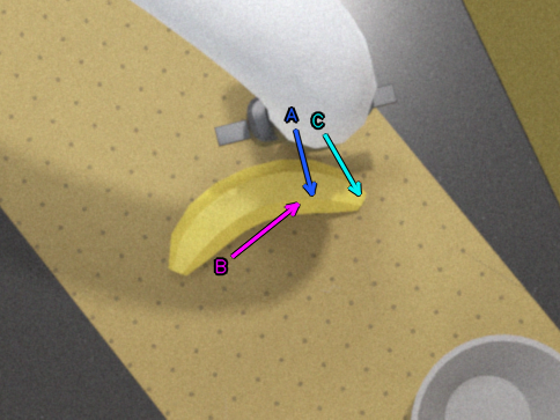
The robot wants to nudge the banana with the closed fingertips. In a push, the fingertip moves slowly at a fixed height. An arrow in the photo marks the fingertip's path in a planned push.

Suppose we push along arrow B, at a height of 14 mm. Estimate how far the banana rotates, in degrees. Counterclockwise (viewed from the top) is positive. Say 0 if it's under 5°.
7
